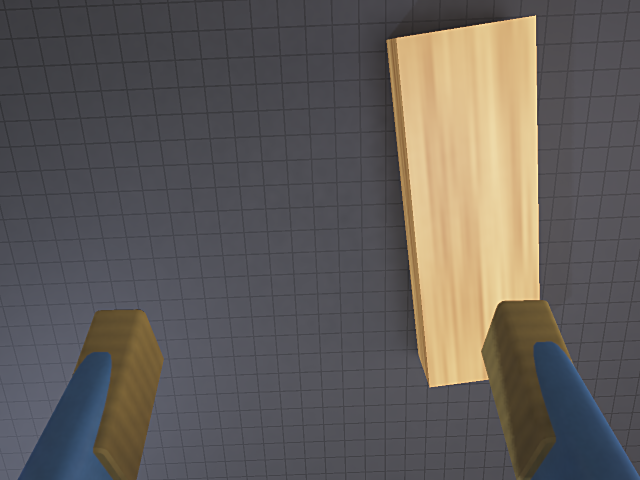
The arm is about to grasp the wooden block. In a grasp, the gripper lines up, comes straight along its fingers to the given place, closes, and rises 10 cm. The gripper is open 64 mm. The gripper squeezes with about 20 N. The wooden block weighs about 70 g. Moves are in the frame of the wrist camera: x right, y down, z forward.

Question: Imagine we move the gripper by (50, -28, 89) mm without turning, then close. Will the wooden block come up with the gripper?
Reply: Yes.
